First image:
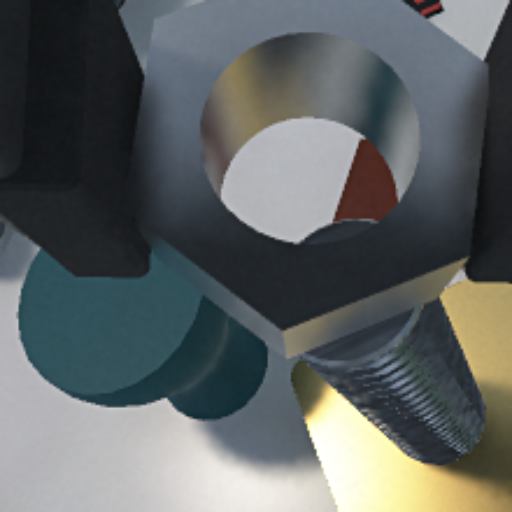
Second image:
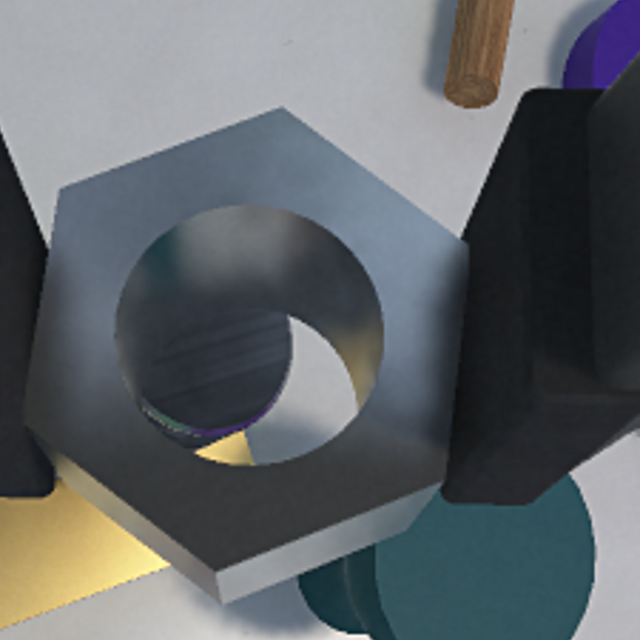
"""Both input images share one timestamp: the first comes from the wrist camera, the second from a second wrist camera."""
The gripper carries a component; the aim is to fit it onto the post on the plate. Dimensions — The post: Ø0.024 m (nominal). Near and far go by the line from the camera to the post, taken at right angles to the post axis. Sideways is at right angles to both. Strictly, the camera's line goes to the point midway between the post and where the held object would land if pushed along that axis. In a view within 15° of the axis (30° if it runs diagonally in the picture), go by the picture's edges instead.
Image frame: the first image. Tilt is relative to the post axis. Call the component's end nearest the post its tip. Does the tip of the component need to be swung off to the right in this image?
Yes.
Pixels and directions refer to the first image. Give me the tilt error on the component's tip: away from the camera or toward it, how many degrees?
Away from the camera, 19°
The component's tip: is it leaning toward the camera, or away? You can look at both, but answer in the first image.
away
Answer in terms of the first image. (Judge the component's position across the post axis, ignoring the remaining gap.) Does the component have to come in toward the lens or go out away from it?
in
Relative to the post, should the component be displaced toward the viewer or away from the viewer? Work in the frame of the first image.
Toward the viewer
